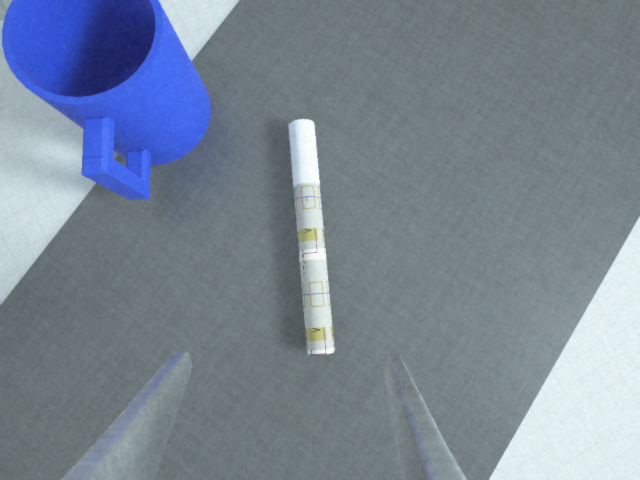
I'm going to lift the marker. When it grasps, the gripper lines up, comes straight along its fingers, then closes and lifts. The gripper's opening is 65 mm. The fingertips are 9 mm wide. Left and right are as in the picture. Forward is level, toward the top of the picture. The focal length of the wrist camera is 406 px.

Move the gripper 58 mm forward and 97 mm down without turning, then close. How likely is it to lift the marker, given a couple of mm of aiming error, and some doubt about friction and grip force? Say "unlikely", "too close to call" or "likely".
too close to call
